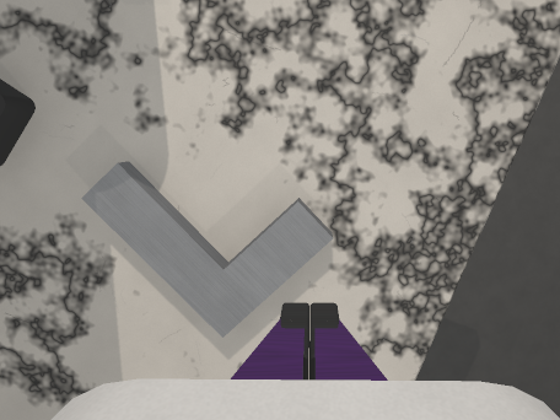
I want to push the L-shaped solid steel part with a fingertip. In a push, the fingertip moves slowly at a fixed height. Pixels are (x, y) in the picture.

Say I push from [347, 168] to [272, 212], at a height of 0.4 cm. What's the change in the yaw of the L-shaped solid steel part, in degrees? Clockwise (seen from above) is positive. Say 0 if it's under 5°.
0
